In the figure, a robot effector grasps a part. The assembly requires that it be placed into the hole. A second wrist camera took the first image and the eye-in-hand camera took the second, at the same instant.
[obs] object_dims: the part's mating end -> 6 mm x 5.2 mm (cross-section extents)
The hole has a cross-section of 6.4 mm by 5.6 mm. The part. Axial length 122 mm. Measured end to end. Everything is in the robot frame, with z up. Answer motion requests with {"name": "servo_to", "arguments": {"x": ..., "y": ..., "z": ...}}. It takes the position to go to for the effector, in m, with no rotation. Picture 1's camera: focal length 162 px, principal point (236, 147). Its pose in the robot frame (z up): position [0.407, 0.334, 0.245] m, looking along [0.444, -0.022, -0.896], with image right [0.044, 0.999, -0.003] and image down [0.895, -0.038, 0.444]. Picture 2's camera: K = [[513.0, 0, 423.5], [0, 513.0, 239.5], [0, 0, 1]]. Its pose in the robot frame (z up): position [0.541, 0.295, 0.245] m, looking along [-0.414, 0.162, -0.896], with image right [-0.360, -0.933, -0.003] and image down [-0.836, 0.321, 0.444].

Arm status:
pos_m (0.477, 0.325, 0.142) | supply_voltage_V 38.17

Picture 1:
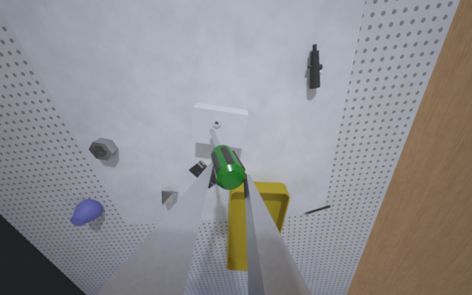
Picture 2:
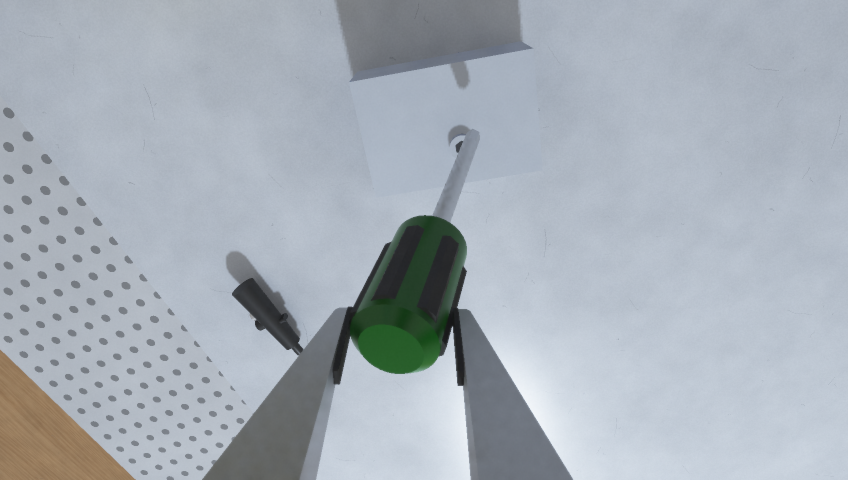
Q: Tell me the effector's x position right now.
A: 0.477
